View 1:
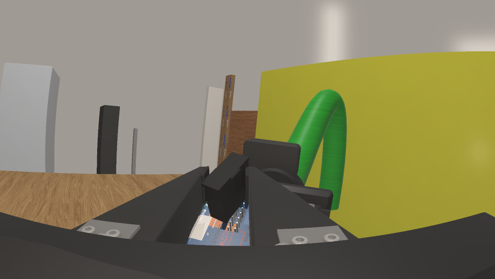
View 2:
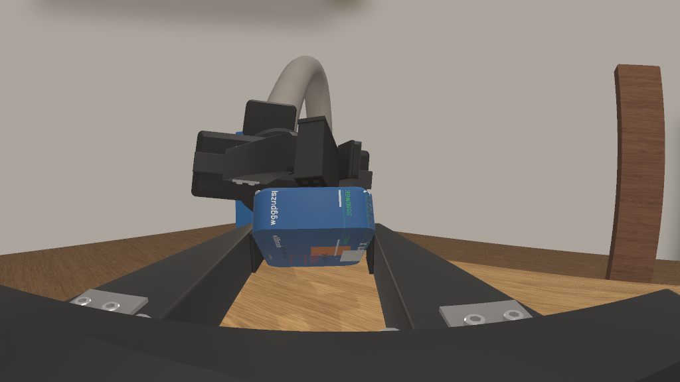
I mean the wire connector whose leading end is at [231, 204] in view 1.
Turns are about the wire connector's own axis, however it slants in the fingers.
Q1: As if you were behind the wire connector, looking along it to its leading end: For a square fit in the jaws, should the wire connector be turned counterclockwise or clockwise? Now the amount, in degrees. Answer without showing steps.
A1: Counterclockwise, 30.8 degrees

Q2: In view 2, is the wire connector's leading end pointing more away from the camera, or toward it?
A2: Toward
